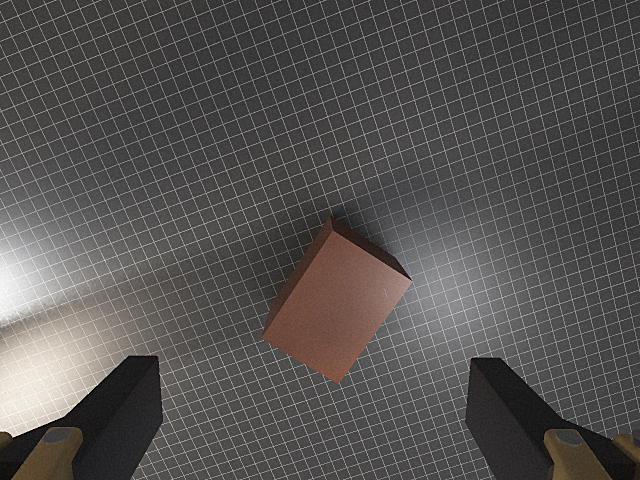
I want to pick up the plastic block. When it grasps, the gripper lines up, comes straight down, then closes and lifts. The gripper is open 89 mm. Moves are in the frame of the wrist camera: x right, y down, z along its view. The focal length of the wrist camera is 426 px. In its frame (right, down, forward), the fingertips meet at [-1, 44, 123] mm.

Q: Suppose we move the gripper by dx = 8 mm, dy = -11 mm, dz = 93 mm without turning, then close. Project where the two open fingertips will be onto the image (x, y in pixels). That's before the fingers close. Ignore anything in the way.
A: [245, 302] and [420, 303]

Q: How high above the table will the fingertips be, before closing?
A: 44 mm

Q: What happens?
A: It's held firmly, and lifts cleanly.

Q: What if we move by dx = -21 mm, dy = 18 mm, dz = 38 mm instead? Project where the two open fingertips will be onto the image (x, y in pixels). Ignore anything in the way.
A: [143, 402] and [378, 403]

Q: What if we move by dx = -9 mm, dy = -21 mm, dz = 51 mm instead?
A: [185, 295] and [402, 296]
